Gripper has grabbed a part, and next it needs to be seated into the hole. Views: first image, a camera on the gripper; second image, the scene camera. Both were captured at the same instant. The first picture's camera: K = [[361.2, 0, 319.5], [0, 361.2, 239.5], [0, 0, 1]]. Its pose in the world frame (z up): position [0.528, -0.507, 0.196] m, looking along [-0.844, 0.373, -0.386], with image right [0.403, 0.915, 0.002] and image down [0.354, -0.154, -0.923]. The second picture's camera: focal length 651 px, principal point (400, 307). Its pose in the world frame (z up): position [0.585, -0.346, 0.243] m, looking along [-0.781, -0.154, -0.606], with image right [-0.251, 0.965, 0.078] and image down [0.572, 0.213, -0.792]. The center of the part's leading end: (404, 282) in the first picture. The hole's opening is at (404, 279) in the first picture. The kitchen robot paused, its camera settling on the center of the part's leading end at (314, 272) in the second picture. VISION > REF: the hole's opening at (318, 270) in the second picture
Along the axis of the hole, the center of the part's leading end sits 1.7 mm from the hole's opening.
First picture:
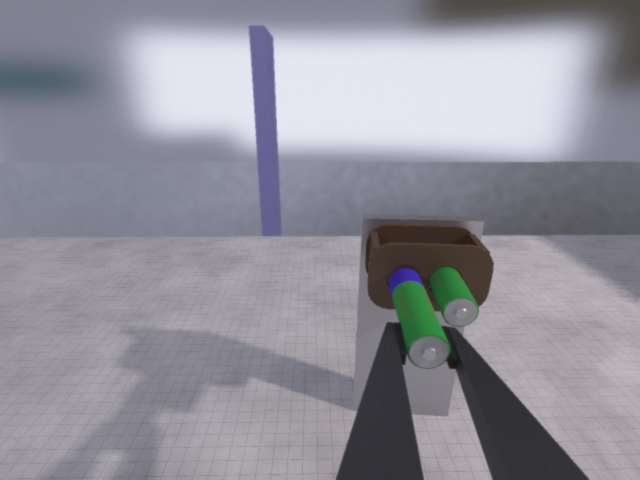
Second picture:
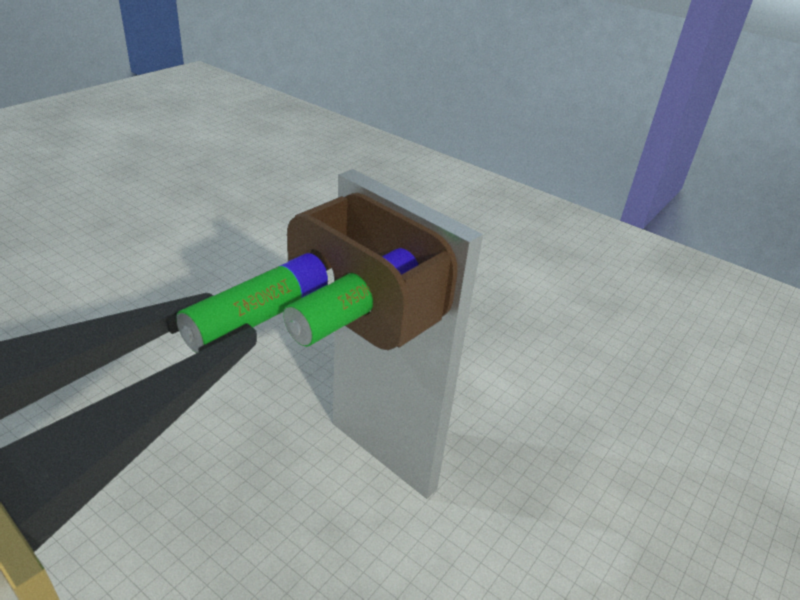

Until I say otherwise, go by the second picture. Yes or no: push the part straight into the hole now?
Yes. It's lined up and straight, so slide it straight in.
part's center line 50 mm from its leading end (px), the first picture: (428, 352)
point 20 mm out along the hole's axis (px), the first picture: (410, 303)
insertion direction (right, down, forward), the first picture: [0.07, -0.38, 0.92]
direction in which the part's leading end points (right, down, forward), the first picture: [0.05, -0.36, 0.93]
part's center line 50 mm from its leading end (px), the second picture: (189, 333)
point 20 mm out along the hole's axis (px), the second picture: (272, 292)
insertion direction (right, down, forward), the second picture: [0.67, -0.41, 0.62]
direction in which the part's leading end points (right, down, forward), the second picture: [0.66, -0.40, 0.64]
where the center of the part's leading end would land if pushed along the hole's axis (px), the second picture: (318, 270)
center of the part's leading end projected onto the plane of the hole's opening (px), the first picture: (404, 280)
